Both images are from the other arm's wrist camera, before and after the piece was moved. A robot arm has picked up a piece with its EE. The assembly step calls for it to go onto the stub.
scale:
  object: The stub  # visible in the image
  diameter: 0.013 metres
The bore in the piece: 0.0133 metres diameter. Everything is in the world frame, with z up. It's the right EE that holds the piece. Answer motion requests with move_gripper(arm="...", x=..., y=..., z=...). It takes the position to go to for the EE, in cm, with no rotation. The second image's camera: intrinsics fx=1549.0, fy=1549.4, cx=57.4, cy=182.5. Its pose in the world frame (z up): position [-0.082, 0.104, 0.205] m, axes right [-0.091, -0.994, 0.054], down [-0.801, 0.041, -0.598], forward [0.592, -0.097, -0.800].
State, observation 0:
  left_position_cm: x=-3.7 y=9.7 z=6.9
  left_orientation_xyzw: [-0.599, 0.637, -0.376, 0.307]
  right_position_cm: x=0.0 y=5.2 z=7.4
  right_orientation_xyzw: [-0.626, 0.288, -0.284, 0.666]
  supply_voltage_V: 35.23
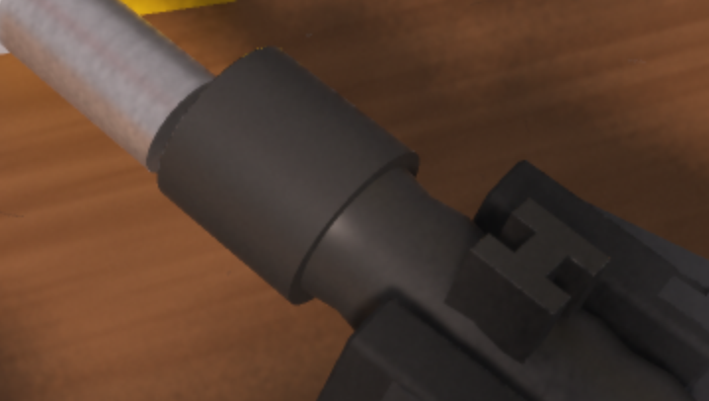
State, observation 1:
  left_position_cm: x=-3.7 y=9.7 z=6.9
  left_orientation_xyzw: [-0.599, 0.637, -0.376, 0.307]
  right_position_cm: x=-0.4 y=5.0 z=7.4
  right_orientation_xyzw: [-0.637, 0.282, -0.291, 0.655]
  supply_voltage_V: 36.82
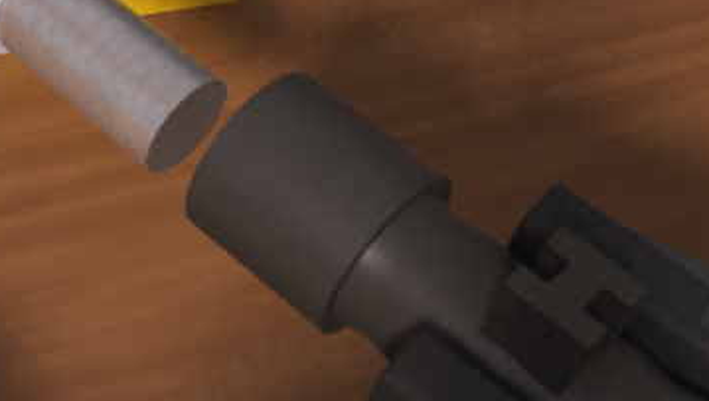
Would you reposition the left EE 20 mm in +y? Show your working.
Now at x=-3.7 y=9.7 z=6.9
Move by x=0.0 y=2.0 z=0.0
x: -3.7 + 0.0 = -3.7
y: 9.7 + 2.0 = 11.7
z: 6.9 + 0.0 = 6.9
Final answer: move_gripper(arm="left", x=-3.7, y=11.7, z=6.9)
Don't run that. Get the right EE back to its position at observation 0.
move_gripper(arm="right", x=0.0, y=5.2, z=7.4)
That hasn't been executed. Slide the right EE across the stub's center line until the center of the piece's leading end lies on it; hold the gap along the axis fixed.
move_gripper(arm="right", x=-0.5, y=5.1, z=7.2)
